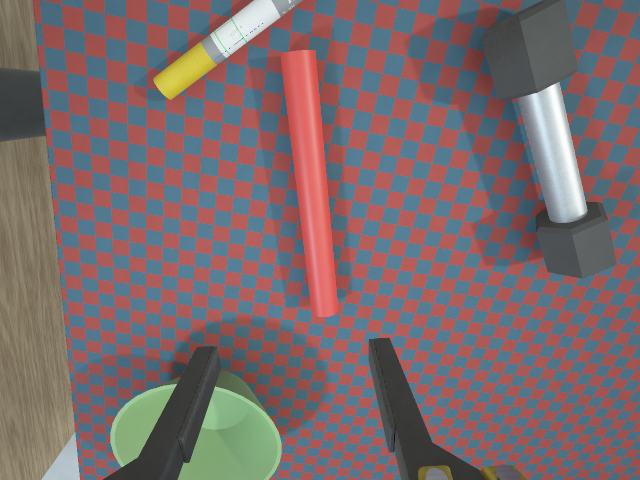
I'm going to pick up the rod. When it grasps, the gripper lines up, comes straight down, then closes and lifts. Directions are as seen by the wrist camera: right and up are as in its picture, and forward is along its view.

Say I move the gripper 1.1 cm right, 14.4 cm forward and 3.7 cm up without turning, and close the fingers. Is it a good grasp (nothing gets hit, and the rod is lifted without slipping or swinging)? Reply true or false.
false

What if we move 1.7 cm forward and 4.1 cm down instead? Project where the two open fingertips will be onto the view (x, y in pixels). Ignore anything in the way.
(231, 443) and (362, 437)

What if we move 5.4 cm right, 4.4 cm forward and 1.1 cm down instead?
(358, 349) and (468, 344)

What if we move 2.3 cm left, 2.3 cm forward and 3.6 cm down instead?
(180, 423) and (306, 416)

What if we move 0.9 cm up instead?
(220, 331) and (368, 324)
